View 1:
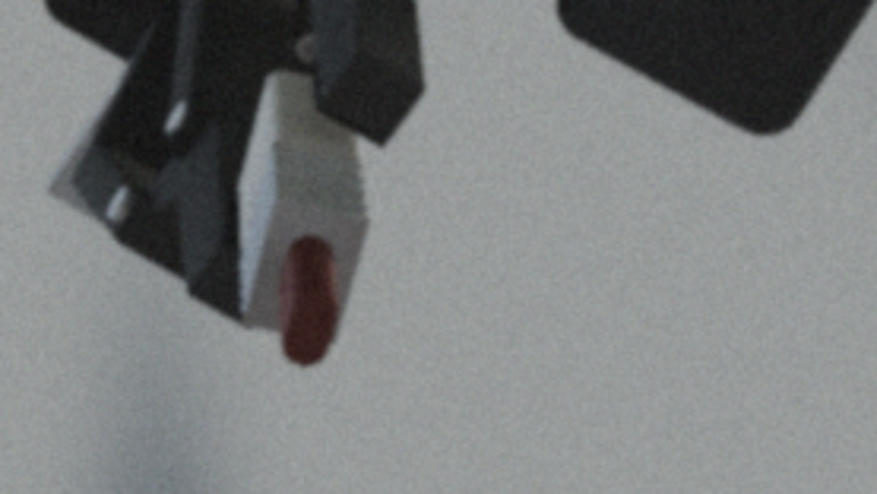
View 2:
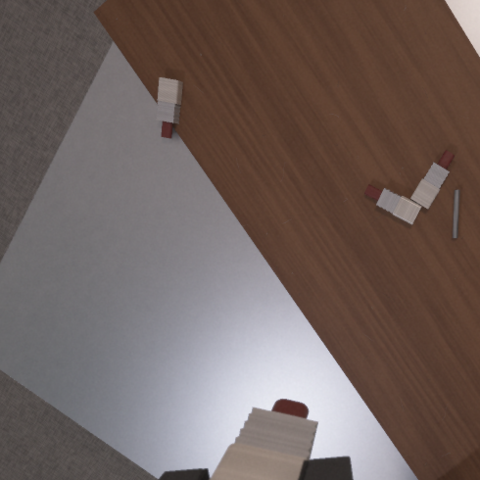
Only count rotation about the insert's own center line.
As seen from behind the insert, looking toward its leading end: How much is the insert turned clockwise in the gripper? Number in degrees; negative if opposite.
+19
